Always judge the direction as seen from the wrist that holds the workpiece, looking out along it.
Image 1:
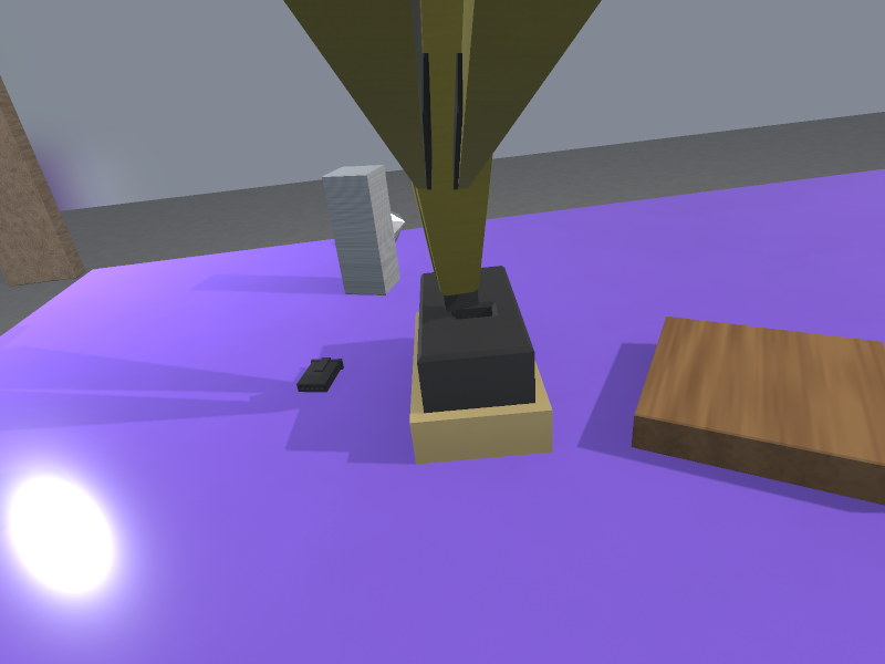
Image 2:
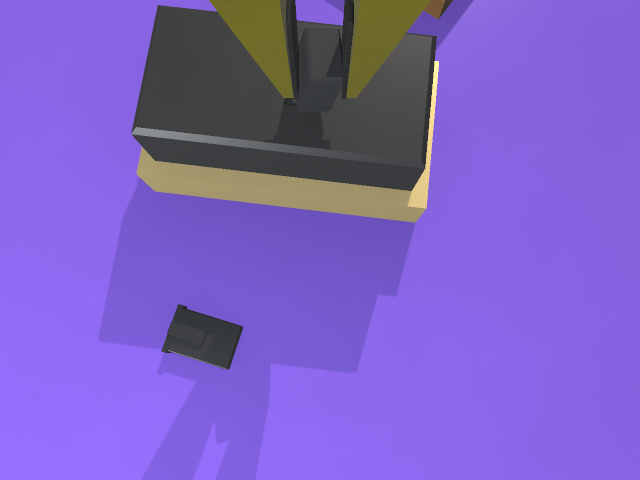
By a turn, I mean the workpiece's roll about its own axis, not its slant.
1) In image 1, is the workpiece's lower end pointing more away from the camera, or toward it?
Away

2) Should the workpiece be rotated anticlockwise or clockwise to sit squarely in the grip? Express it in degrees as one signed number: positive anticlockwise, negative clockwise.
-5.9
